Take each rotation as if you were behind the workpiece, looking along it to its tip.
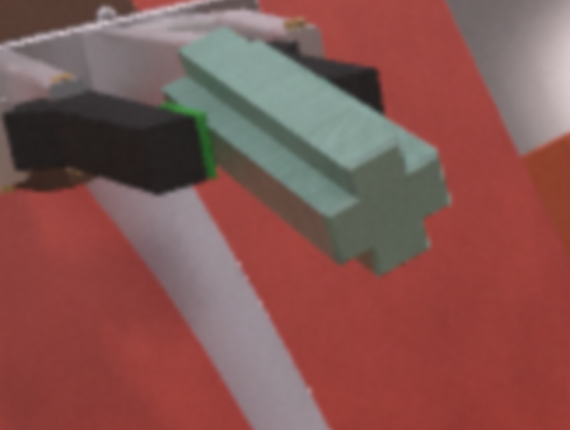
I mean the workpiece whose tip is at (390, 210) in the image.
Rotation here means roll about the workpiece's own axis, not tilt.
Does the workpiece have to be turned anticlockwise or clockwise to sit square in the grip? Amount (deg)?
Anticlockwise, 14.2°
